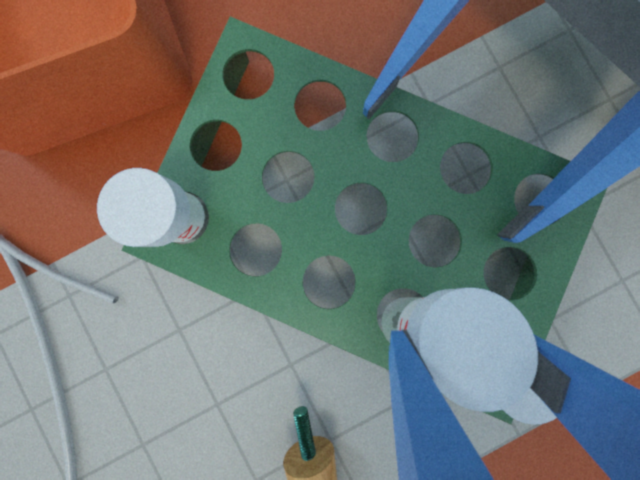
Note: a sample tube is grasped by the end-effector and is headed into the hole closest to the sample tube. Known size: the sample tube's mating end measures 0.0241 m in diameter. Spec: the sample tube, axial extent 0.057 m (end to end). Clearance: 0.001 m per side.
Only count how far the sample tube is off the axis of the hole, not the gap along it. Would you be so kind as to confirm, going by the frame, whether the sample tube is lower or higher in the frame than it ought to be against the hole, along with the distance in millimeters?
Lower, 2.6 mm
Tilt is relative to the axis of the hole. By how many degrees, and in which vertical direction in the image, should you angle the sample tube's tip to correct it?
10° up
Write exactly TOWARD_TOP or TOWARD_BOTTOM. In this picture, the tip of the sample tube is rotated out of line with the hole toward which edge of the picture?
TOWARD_BOTTOM
